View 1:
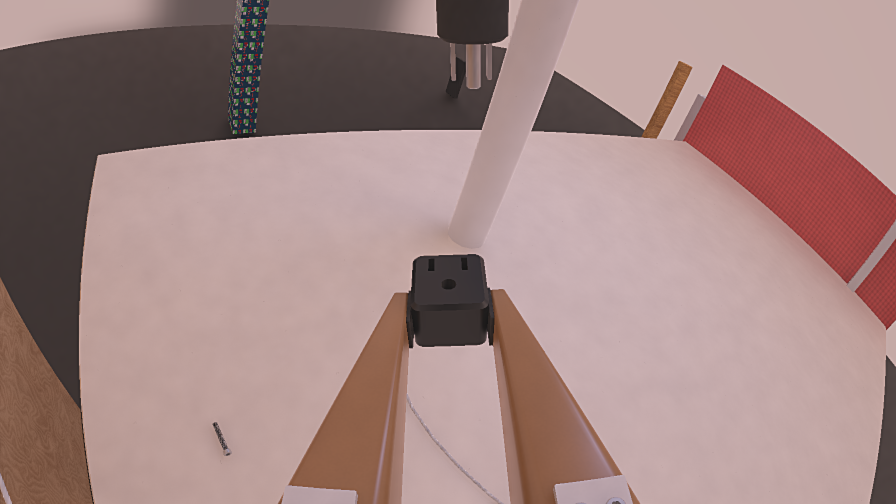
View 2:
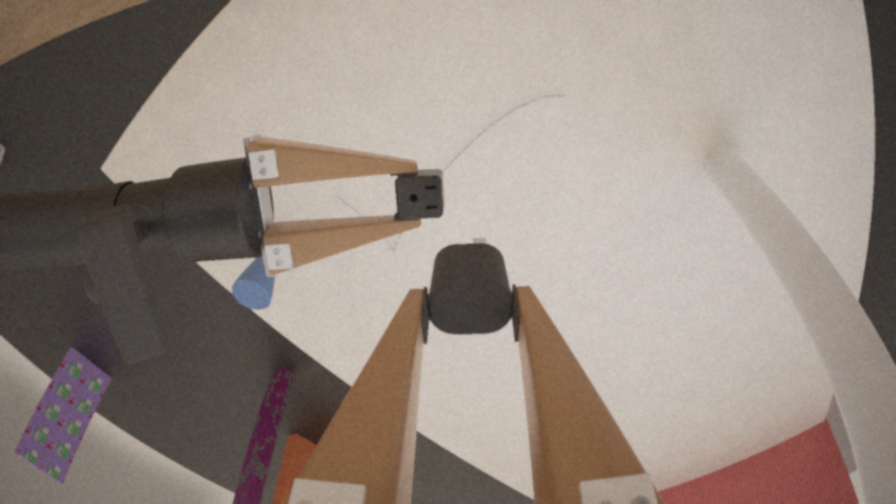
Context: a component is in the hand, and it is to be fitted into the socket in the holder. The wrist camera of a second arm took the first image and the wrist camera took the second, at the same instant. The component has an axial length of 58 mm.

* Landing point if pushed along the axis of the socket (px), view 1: (472, 228)
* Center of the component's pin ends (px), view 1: (472, 82)

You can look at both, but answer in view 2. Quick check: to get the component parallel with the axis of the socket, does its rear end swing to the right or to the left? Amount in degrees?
0 degrees
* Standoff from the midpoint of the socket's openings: 64 mm
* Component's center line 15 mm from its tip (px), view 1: (471, 40)
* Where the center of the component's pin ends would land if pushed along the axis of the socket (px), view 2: (467, 213)

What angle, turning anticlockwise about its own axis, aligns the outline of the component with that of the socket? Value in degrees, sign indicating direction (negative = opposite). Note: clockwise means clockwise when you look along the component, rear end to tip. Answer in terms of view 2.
0
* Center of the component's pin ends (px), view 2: (468, 251)
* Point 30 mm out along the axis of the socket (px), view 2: (418, 211)

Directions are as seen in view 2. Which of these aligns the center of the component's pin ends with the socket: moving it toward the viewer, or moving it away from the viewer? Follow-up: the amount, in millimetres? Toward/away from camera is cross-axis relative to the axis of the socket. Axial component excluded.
6 mm toward

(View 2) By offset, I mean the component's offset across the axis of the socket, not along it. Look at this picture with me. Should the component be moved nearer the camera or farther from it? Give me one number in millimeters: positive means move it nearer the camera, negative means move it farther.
+6 mm
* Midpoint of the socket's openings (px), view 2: (422, 197)

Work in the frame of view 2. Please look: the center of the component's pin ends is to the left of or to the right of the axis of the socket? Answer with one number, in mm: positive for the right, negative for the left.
29

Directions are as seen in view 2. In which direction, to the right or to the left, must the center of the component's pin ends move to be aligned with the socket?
Left
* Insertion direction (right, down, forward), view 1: [0.04, 0.77, 0.63]

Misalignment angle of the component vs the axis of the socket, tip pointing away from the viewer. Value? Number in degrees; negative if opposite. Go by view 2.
0
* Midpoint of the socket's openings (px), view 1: (448, 273)
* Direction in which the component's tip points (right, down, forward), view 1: [0.04, 0.77, 0.63]
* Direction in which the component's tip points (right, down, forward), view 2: [0.05, -0.36, 0.93]
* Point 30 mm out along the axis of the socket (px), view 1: (445, 206)
